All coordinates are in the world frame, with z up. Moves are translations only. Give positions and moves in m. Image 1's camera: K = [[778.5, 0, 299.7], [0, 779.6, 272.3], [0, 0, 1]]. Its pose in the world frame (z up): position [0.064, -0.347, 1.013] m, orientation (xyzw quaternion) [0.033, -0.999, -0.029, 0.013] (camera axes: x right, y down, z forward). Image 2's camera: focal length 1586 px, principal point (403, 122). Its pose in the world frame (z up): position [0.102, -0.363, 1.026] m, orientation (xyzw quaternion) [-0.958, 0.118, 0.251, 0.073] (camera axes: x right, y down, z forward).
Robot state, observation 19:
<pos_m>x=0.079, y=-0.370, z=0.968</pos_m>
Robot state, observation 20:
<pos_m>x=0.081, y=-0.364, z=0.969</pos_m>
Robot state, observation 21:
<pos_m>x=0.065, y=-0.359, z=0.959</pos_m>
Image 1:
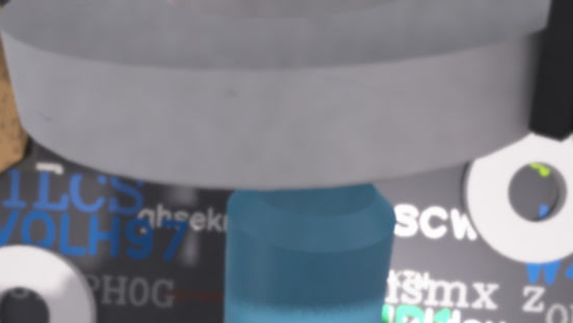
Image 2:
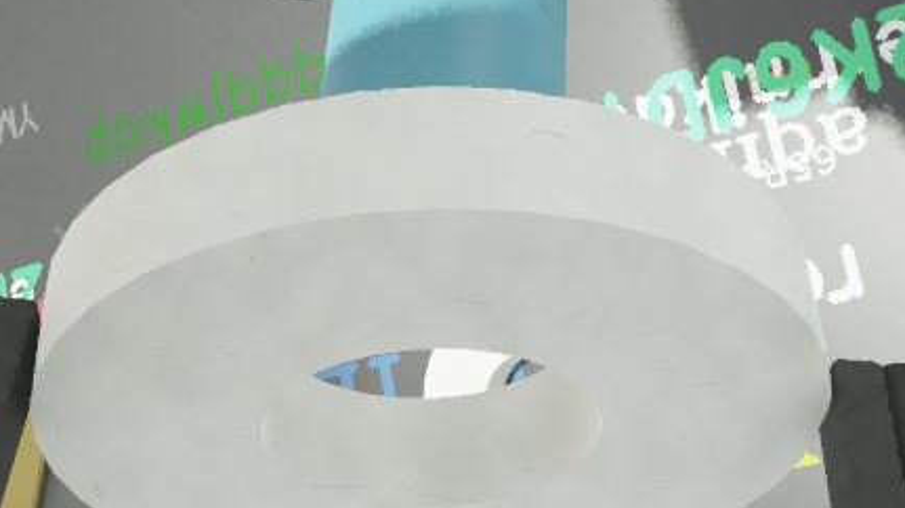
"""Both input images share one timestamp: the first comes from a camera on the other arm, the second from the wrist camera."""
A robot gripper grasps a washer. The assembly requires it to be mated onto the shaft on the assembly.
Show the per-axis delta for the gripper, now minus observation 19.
x=-0.014, y=0.011, z=-0.009
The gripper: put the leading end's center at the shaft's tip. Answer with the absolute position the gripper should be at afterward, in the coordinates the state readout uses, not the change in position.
x=0.062, y=-0.352, z=0.951
